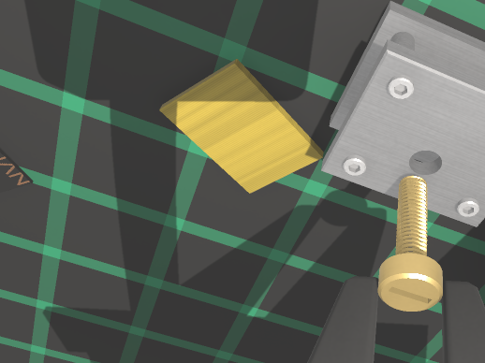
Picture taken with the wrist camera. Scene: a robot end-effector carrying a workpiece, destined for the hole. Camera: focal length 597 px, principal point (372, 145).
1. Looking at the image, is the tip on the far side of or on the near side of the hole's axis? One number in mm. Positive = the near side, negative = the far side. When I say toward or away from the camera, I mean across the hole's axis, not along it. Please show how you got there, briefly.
Tip at (413, 184), hole at (425, 162)
Gap along the axis ≈ 1.4 mm
Pushed straight in, it lands at (413, 180)
Its miss has a component of 17.2 px to the far side
Scale that way ≈ 3.56 px/mm
Offset = 17.2 / 3.56 = 4.8 mm
=> -4.8

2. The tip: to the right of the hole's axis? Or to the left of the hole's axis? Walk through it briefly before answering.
Tip at (413, 184), hole at (425, 162)
Gap along the axis ≈ 1.4 mm
Pushed straight in, it lands at (413, 180)
Its miss has a component of 12.4 px left
Scale that way ≈ 4.84 px/mm
Offset = 12.4 / 4.84 = 2.6 mm
=> Left

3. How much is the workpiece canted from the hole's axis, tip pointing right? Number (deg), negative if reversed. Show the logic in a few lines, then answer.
Tip at (413, 184)
20 mm back along its center line: (411, 263)
If it were straight, that would be at (412, 260)
The difference has a component of 1.4 px left
At about 5.48 px/mm, that's 1.4 / 5.48 = 0.3 mm
Its back end leans asin(0.3 / 20) = 1° that way, so its tip points right
=> 1

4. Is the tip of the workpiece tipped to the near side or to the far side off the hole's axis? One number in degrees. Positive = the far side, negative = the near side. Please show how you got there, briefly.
If it were straight, the workpiece would be seen about 44° from end-on
It's seen about 46° from end-on
Its back end leans 46 - 44 = 2° to the far side, so its tip points to the near side
=> -2

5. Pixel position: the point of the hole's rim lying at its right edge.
(442, 162)

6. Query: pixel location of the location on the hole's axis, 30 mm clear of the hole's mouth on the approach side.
(427, 283)

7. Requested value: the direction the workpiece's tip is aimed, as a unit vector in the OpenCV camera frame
[0.07, -0.67, 0.74]
